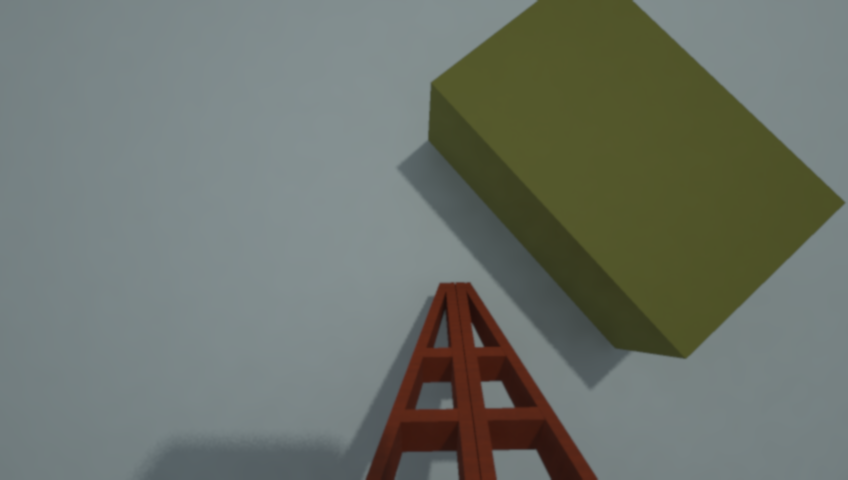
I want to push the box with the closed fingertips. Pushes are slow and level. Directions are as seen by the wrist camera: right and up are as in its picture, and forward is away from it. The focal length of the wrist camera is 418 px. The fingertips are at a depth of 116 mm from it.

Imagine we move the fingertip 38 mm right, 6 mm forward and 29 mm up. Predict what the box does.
It slides along with almost no turn.

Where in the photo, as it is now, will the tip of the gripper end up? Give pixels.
[582, 187]

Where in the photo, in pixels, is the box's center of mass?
[603, 166]

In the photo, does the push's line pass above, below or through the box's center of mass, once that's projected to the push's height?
Through it

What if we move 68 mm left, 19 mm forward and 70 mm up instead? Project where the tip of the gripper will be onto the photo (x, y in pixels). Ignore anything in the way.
[237, 65]

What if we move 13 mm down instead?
[454, 339]
